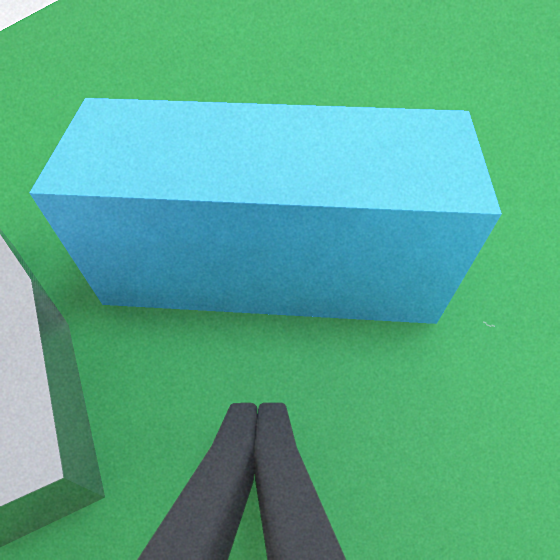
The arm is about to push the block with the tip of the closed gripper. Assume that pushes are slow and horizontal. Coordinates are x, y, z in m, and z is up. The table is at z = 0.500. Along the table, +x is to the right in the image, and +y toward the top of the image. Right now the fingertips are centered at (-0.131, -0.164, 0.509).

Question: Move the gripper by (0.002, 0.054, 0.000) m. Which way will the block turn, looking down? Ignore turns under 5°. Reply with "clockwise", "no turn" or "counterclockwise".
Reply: no turn

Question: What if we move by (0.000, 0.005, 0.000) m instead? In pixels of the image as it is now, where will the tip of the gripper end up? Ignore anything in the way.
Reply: (258, 402)
